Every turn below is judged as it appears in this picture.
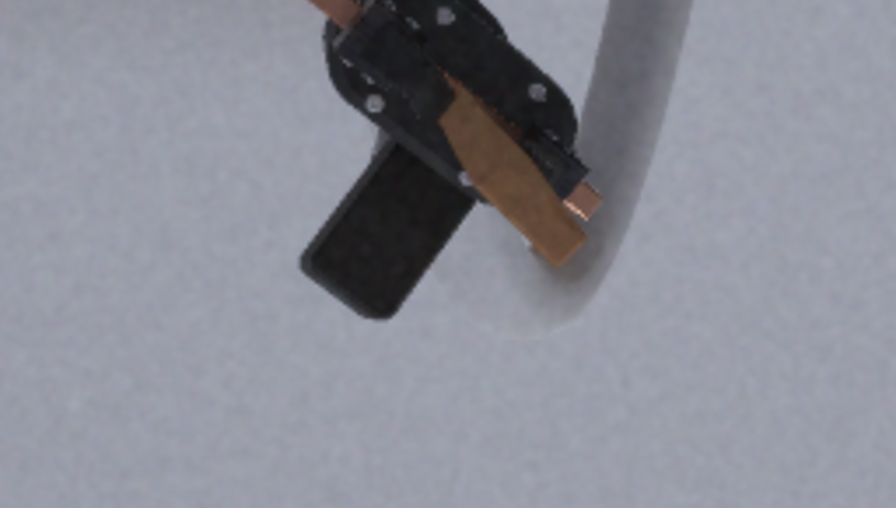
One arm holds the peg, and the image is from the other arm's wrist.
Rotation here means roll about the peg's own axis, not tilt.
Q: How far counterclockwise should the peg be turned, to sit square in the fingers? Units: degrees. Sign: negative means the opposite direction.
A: 7
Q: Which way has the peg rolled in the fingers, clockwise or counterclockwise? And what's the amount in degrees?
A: 7° clockwise
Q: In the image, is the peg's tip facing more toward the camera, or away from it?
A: Toward
